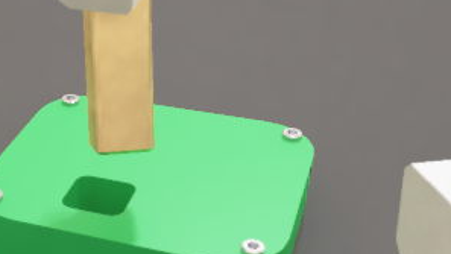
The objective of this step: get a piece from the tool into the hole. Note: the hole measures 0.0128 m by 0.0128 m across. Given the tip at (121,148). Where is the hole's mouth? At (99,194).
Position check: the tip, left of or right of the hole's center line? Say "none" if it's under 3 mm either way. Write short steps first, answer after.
Tip at (121,148), hole at (99,194)
Gap along the axis ≈ 12.0 mm
Pushed straight in, it lands at (119,202)
Its miss has a component of 20.3 px right
Scale that way ≈ 5.07 px/mm
Offset = 20.3 / 5.07 = 4.0 mm
Answer: right

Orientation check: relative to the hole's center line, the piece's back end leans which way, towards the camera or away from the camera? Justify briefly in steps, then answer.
If it were straight, the piece would be seen about 61° from end-on
It's seen about 79° from end-on
Its back end leans 79 - 61 = 18° away from the camera, so its tip points towards the camera
Answer: away

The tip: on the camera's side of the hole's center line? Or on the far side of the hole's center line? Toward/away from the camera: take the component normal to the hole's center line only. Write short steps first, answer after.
Tip at (121,148), hole at (99,194)
Gap along the axis ≈ 12.0 mm
Pushed straight in, it lands at (119,202)
Its miss has a component of 6.6 px towards the camera
Scale that way ≈ 2.72 px/mm
Offset = 6.6 / 2.72 = 2.4 mm
Answer: camera's side

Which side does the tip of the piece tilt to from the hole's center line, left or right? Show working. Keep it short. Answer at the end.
Tip at (121,148)
20 mm back along its center line: (117,41)
If it were straight, that would be at (124,49)
The difference has a component of 7.4 px left
At about 5.58 px/mm, that's 7.4 / 5.58 = 1.3 mm
Its back end leans asin(1.3 / 20) = 4° that way, so its tip points right
Answer: right

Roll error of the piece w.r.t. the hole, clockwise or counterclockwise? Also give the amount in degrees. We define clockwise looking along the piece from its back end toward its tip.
counterclockwise, 27°

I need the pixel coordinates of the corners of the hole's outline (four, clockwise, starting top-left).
(79,173), (139,184), (120,217), (57,205)

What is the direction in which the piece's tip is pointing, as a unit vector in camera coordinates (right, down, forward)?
[0.07, 0.96, 0.26]

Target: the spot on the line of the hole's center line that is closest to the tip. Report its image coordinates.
(100,142)
